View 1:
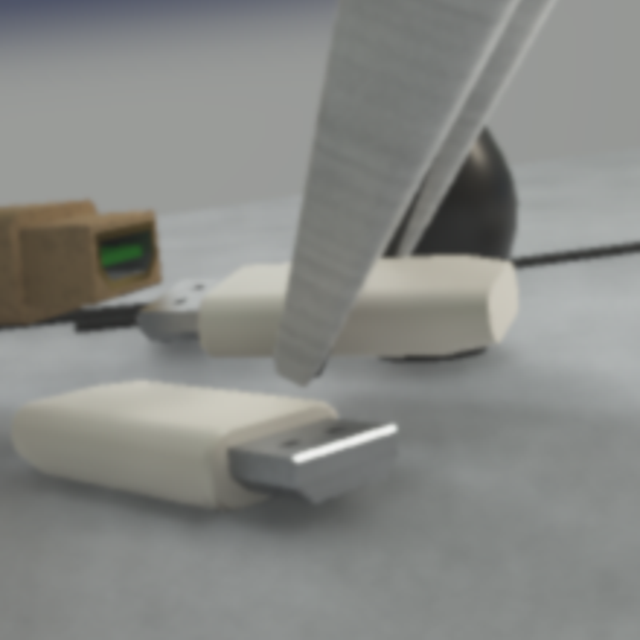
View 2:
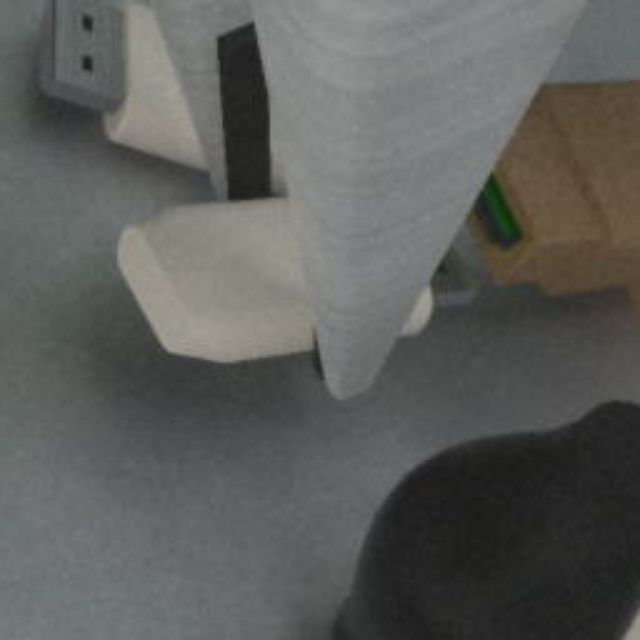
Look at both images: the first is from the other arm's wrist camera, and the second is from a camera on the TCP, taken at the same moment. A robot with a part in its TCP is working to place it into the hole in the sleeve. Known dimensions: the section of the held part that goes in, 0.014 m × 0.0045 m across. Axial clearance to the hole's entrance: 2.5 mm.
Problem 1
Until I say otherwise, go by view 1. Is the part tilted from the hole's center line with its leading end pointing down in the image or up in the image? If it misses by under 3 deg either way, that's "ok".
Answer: ok

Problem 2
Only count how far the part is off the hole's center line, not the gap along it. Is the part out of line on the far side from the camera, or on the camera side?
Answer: On the far side from the camera, 4 mm.

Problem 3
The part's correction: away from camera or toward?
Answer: Toward the camera.

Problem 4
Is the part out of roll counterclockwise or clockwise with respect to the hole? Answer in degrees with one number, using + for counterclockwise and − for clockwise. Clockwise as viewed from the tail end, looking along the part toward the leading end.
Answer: 9

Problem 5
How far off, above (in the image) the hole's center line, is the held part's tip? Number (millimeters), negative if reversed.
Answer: -7

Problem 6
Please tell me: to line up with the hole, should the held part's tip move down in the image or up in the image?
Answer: up
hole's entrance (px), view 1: (127, 255)
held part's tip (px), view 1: (162, 312)
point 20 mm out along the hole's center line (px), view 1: (274, 247)
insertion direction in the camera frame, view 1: [-0.88, 0.12, 0.47]
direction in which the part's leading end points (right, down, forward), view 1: [-0.88, 0.12, 0.47]
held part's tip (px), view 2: (444, 255)
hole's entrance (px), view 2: (485, 196)
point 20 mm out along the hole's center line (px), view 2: (359, 207)
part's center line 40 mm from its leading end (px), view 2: (177, 286)
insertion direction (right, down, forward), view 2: [0.77, -0.22, 0.59]
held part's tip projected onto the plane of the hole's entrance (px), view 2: (458, 254)
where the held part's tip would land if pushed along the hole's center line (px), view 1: (144, 313)
